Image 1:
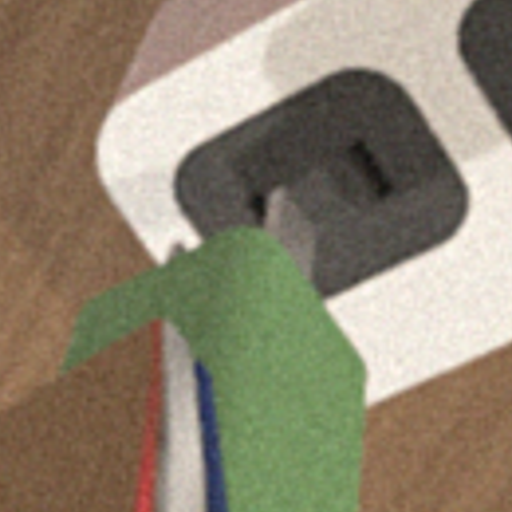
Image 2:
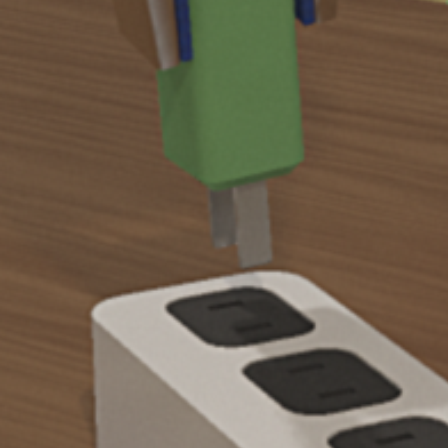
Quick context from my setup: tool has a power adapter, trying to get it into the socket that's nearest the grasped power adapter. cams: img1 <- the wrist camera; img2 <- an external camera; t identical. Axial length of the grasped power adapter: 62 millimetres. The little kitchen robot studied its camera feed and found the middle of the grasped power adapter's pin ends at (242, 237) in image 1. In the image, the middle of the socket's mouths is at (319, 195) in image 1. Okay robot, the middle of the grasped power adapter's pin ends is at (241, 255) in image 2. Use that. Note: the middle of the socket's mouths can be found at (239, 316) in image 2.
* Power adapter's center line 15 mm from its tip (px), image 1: (226, 318)
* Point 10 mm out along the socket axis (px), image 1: (309, 239)
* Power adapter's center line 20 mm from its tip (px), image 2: (233, 157)
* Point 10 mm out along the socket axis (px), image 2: (238, 267)
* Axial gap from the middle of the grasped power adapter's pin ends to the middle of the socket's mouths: 9.9 mm
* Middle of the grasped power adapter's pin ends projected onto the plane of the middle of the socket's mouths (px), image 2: (242, 302)
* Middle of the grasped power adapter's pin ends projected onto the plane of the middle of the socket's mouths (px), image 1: (254, 194)

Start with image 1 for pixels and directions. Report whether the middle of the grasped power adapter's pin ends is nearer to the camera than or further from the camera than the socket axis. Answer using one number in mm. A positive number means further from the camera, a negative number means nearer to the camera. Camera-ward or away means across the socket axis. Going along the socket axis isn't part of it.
1.8

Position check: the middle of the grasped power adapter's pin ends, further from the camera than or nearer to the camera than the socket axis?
Further

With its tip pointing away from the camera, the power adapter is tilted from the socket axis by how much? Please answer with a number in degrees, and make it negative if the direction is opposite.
-3

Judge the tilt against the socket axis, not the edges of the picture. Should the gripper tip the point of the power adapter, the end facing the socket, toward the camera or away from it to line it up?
Away from it

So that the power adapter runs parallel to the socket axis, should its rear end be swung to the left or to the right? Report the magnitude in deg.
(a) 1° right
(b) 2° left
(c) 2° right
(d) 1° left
b

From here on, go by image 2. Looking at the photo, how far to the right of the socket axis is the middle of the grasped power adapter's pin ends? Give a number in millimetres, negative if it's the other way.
0.6
